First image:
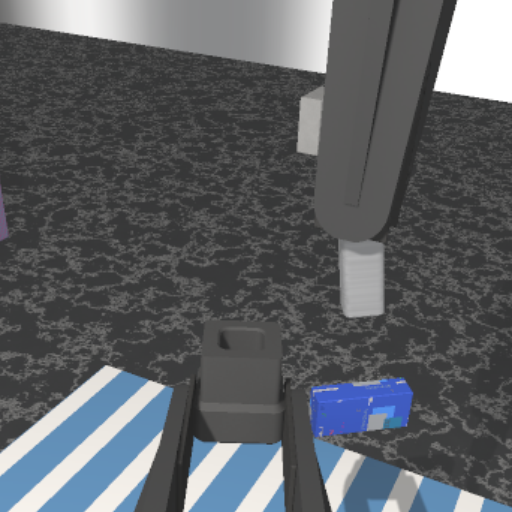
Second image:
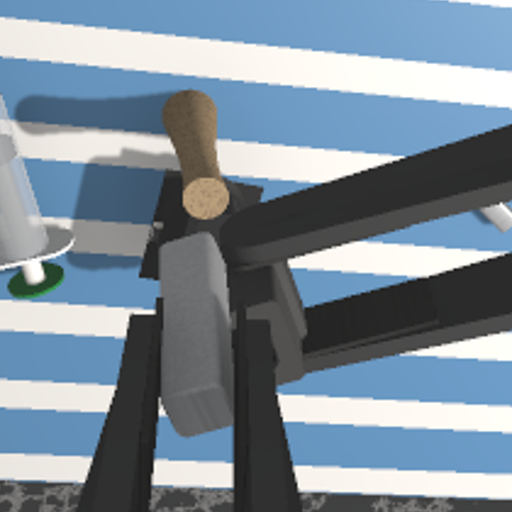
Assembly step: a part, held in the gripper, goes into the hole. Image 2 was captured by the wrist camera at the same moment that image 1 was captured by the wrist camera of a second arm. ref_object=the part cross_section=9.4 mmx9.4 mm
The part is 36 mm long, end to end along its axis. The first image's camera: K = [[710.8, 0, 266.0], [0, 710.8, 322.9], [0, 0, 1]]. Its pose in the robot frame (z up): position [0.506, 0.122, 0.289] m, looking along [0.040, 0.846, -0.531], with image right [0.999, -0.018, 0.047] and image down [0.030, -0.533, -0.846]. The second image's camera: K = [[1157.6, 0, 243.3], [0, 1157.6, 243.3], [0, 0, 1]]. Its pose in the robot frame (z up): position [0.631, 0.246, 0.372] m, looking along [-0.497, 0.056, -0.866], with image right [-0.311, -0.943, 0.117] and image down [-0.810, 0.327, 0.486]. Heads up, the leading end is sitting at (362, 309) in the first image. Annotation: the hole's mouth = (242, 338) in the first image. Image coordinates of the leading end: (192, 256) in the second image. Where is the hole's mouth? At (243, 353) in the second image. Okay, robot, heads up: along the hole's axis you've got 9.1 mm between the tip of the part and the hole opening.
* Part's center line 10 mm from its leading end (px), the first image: (361, 270)
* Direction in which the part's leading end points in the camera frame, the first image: [0.08, 0.89, 0.45]
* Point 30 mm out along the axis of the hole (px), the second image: (248, 460)
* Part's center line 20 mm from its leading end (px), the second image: (196, 337)
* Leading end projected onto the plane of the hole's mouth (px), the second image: (193, 229)
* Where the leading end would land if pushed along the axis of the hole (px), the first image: (357, 342)
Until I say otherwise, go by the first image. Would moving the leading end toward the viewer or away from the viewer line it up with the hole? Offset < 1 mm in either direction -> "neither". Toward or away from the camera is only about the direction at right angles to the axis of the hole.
Toward
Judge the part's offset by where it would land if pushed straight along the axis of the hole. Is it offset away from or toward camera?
Away
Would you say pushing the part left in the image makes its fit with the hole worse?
No
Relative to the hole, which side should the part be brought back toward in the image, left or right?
Left
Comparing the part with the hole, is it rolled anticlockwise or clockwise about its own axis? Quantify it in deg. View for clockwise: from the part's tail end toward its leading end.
0 degrees
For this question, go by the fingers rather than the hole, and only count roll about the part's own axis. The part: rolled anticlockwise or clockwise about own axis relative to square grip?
Anticlockwise
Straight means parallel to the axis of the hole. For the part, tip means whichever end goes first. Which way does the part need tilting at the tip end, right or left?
Left
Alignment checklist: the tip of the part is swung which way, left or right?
right
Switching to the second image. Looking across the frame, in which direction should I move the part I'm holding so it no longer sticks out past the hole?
To the right.
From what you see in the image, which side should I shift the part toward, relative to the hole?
The right
